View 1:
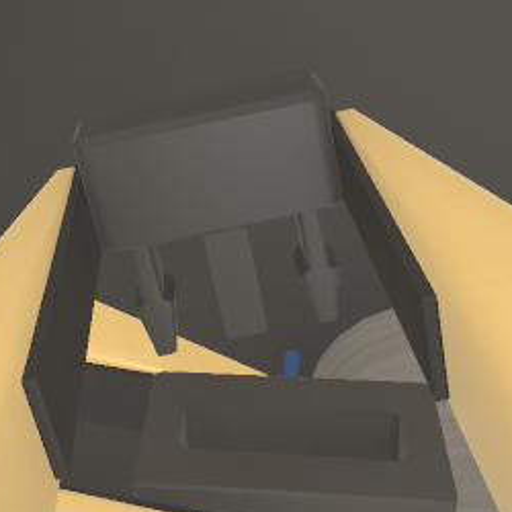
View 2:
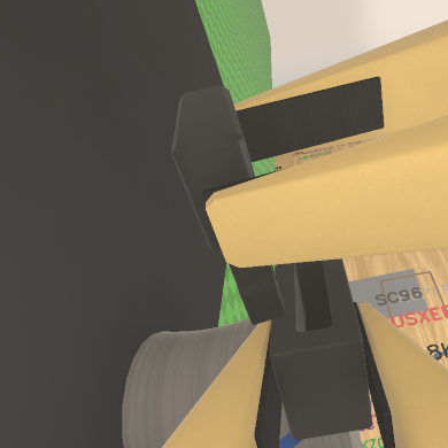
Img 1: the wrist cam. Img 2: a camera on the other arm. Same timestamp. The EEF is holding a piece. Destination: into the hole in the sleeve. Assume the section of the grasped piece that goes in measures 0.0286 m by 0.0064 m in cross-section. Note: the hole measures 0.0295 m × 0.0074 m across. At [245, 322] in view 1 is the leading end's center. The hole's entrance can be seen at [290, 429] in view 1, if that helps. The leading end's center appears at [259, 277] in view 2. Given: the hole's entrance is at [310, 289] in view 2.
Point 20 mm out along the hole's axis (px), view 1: [288, 310]
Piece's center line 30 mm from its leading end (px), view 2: [213, 139]
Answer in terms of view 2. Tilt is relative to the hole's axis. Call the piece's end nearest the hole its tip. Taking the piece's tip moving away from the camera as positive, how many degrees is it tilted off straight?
8.3°
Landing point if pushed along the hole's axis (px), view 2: [268, 311]
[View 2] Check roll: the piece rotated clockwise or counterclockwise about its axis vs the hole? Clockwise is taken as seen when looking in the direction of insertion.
Counterclockwise
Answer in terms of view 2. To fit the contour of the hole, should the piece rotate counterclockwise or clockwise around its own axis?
Clockwise
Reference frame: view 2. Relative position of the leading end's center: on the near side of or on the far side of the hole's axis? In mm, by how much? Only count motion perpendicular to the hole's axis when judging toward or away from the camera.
Near side, 5.0 mm
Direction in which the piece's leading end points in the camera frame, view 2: [0.16, 0.80, 0.57]
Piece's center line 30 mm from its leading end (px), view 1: [203, 136]
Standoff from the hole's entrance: 8.9 mm
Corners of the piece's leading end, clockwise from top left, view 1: [157, 324], [328, 289], [338, 319], [157, 356]
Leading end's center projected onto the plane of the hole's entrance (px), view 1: [247, 369]
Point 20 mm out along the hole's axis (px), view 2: [295, 209]
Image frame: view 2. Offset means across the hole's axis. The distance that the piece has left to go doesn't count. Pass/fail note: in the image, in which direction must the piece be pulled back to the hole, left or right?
Right
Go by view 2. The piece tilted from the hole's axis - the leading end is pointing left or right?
Right
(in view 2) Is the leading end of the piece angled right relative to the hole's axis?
Yes
